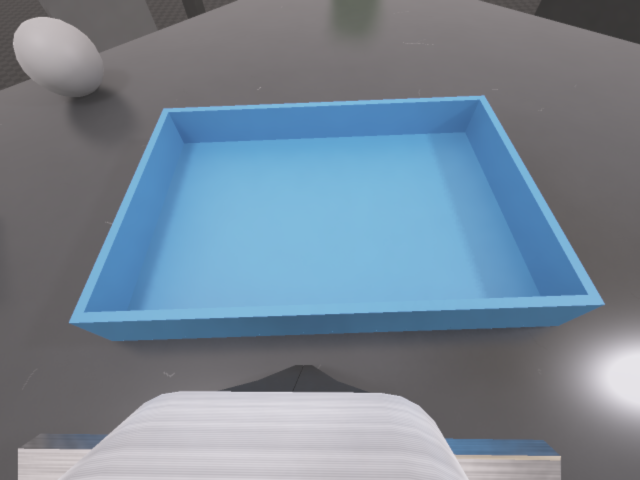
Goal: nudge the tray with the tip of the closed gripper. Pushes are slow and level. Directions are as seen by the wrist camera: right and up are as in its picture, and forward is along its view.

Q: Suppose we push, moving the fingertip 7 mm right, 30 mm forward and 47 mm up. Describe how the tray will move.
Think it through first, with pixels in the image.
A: The push goes from [304, 374] to [321, 253].
In the image, it goes mostly up.
The center of mass is at [327, 206].
The push's line passes through the center of mass.
Pushing up, through the center of mass, slides it with almost no turn.
Answer: It slides along with almost no turn.
